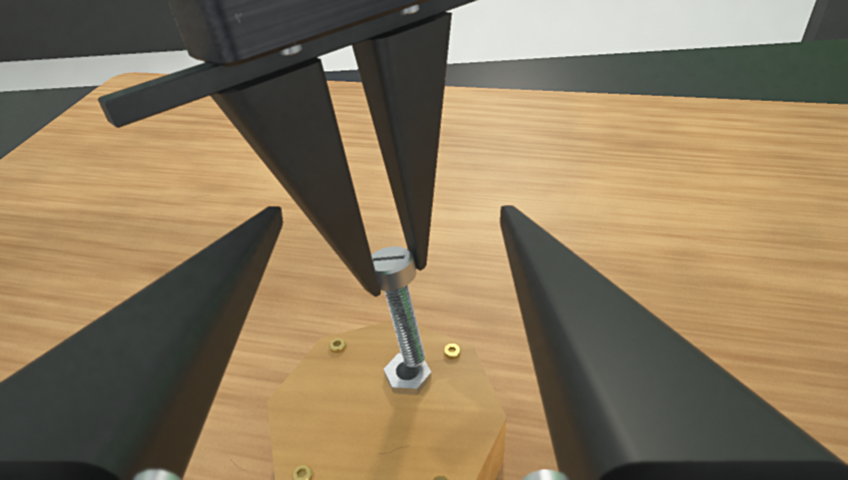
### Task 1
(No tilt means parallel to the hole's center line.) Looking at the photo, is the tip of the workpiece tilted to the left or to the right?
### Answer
To the right.
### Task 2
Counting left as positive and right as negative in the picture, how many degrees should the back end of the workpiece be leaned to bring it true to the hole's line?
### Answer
-6°
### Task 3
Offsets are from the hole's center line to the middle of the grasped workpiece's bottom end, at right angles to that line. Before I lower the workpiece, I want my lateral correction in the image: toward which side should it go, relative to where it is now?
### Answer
The left.
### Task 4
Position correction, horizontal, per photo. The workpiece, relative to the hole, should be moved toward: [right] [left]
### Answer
Left
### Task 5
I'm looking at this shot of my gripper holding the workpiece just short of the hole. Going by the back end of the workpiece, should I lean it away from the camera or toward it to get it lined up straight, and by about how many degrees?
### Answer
Toward the camera, 10°
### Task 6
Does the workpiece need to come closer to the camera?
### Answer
Yes.
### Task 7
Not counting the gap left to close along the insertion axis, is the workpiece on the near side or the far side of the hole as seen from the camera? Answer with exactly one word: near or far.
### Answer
far
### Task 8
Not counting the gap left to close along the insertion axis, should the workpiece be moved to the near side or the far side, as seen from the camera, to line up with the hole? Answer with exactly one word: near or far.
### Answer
near
